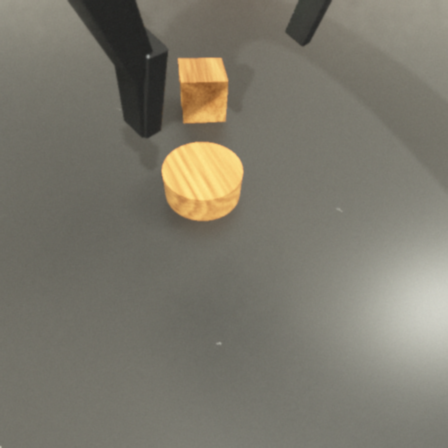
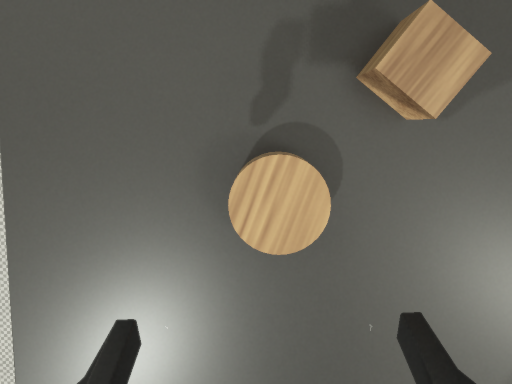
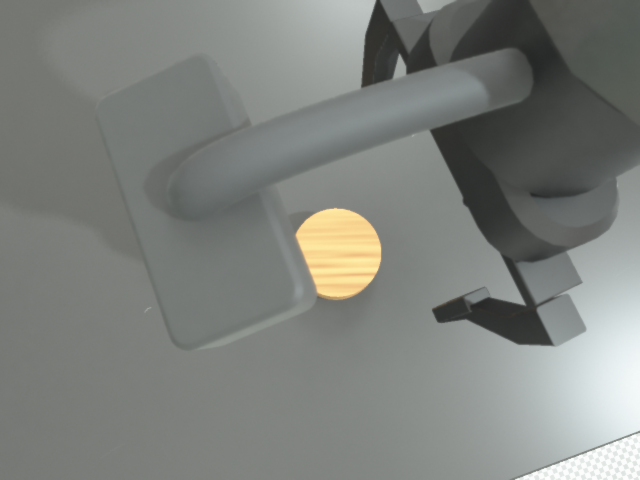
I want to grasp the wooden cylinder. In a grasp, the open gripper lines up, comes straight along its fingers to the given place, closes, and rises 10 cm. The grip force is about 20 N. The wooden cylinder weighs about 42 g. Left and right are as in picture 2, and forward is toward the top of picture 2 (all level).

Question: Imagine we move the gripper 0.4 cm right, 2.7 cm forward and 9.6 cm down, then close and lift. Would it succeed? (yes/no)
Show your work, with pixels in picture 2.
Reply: Open fingertips: (192, 208) and (353, 203)
Their height above the table: 1.6 cm
Way in: clear.
The fingers overlap it by 1.0 cm from their tips.
Width at the pads: 5.9 cm
Once gripped, the pads press on it head-on.
Weight: about 42 g
Center of mass: (278, 201)
The pads can hold that.
Answer: yes
